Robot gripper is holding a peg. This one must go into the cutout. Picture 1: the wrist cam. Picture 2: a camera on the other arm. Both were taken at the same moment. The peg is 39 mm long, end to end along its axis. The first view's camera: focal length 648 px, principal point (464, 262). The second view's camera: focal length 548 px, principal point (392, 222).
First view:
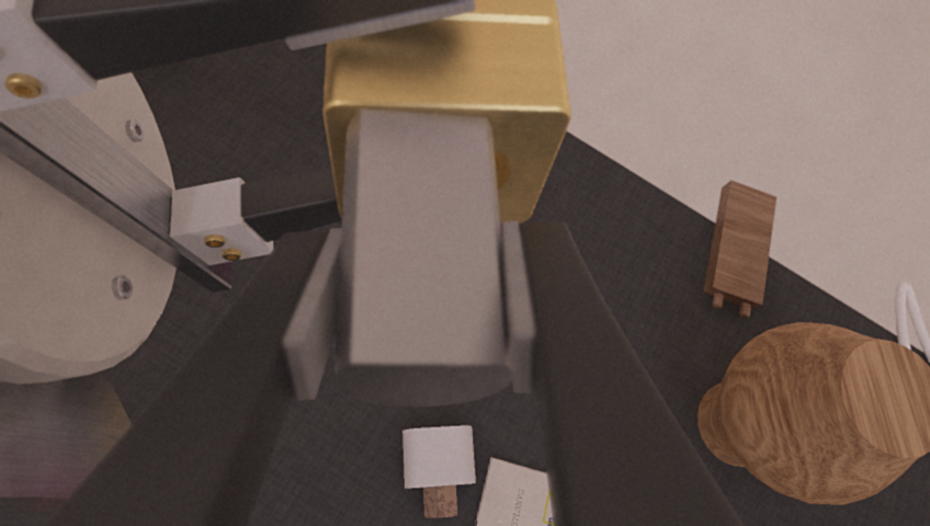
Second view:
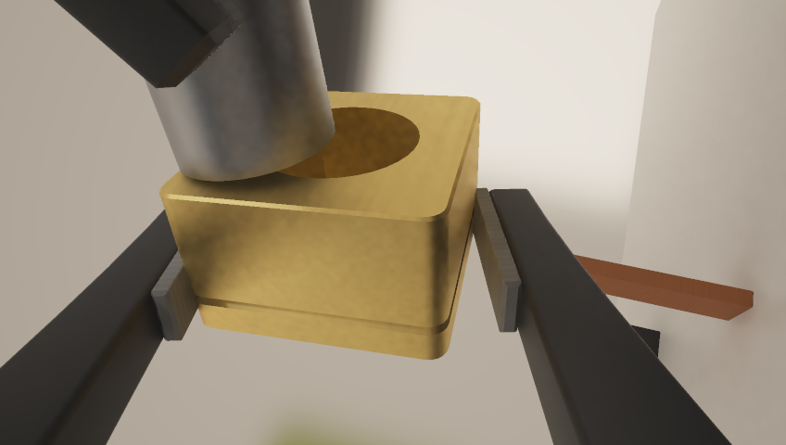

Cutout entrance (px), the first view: (442, 173)
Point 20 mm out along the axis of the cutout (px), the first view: (445, 281)
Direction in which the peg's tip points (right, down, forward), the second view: [0.14, 0.83, 0.54]
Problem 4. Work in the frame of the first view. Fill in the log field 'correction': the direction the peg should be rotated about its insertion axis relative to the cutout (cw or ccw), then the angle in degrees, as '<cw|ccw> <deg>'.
ccw 3
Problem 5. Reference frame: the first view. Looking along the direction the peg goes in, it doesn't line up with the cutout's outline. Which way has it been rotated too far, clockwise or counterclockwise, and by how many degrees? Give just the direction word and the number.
clockwise 3
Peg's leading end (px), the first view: (420, 141)
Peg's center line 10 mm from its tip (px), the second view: (236, 72)
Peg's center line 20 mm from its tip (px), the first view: (422, 252)
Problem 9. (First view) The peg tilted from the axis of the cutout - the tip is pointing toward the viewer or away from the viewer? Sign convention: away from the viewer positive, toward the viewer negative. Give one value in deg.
5
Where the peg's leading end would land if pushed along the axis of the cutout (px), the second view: (257, 146)
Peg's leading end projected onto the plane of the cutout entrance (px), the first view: (420, 137)
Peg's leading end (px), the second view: (256, 141)
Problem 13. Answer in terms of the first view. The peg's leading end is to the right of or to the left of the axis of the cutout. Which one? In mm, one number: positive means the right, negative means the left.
-3
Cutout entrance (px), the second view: (338, 138)
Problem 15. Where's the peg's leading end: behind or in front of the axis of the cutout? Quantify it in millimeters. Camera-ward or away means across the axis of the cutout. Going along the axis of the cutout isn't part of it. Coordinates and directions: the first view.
11 mm in front
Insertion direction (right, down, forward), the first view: [-0.04, -0.91, 0.40]
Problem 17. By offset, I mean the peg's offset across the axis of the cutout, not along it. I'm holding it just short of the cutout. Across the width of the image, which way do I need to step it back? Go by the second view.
To the right.
